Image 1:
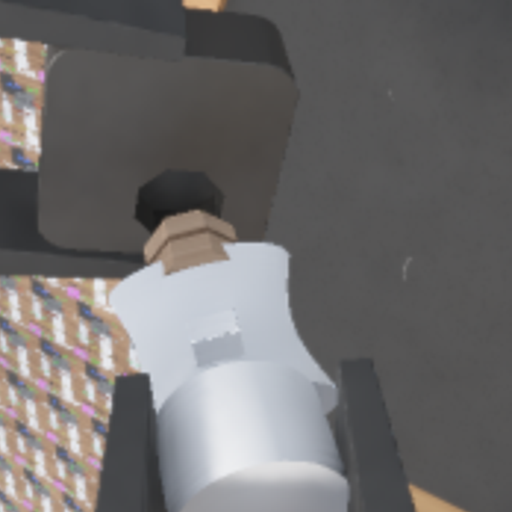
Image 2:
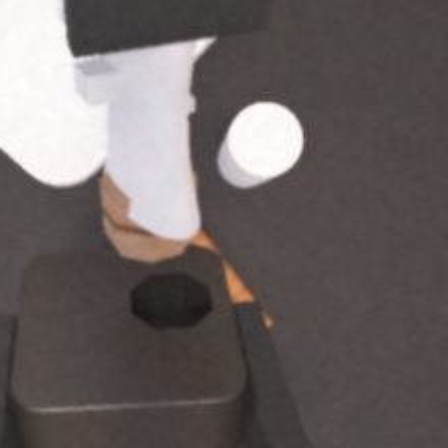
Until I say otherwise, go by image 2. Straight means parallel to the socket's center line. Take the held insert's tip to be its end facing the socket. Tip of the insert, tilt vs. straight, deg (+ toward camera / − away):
4°
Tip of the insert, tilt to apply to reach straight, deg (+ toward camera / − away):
-4°
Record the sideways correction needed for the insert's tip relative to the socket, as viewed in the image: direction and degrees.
Left, 2°
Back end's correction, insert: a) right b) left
a
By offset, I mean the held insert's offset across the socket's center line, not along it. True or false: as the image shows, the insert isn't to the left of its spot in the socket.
False
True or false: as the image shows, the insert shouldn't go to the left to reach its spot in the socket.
True
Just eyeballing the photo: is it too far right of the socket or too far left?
It's too far left.
